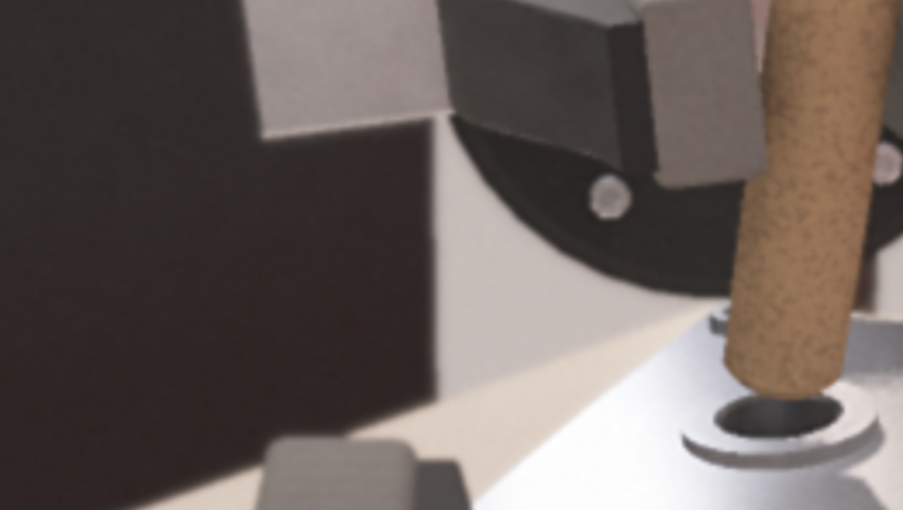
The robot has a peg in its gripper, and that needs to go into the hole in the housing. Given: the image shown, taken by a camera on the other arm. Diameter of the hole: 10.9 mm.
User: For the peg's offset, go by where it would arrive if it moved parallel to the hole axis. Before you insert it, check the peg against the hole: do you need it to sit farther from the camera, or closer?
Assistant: Farther

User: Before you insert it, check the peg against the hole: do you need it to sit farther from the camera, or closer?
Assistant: Farther

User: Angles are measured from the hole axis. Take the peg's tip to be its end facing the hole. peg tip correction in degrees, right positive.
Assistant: 11

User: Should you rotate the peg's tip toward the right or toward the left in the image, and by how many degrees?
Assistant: Toward the right, 11°

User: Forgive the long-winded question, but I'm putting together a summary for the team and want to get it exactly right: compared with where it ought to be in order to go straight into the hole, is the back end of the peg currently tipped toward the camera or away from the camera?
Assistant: Toward

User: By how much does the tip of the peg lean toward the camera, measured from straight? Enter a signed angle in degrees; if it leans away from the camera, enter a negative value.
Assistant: -5°
